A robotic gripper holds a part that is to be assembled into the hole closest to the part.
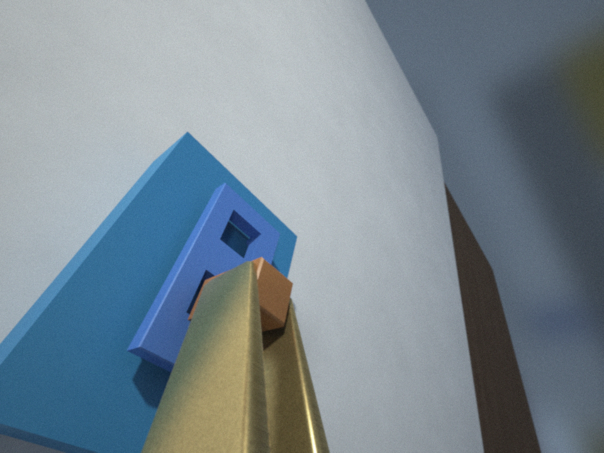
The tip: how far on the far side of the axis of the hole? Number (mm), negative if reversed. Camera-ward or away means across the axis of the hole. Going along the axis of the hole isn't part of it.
-4.0

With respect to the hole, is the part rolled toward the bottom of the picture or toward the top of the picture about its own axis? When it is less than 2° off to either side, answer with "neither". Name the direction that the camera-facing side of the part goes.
neither

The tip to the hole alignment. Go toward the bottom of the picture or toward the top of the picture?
Up

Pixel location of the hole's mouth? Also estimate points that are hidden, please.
[215, 302]

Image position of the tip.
[212, 310]

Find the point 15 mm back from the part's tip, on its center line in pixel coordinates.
[244, 300]

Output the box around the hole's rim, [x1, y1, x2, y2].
[186, 269, 240, 336]

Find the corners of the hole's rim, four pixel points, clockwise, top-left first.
[206, 269], [240, 294], [225, 336], [186, 312]

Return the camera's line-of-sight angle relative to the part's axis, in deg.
39°

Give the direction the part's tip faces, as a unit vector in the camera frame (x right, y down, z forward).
[-0.77, 0.34, 0.53]

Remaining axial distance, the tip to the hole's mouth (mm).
2.5 mm

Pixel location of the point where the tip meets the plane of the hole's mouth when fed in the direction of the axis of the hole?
[208, 312]
